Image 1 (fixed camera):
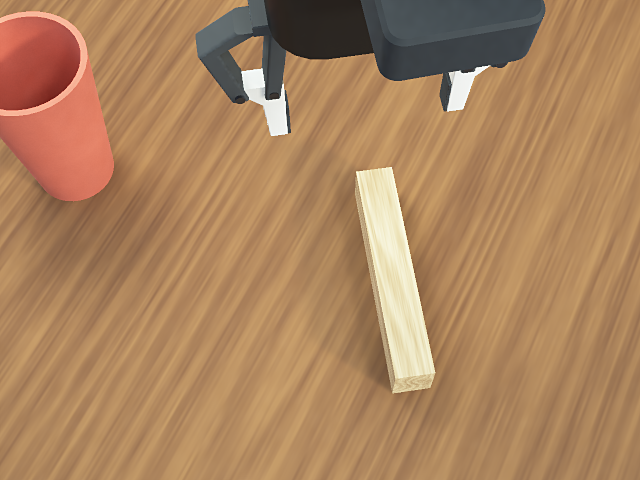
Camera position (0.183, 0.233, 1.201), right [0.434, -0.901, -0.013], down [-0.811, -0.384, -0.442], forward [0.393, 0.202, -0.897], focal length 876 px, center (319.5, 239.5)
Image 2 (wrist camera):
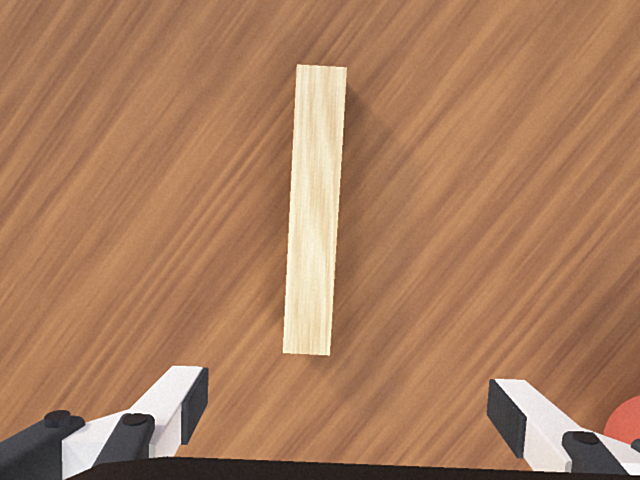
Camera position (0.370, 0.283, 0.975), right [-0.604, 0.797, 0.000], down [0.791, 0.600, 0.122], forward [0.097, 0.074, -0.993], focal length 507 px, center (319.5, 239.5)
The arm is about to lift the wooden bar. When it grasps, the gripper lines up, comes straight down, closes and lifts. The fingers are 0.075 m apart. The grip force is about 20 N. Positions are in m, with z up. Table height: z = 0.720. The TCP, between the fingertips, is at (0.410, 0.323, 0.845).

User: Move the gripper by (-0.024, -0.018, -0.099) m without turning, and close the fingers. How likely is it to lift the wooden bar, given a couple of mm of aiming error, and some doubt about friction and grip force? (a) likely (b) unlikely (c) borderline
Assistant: c

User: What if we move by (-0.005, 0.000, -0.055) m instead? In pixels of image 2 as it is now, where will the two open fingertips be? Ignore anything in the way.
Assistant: (248, 315) and (448, 323)

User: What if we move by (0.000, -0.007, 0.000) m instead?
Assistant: (188, 370) and (468, 381)

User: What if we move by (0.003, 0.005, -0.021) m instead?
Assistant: (230, 376) and (471, 386)
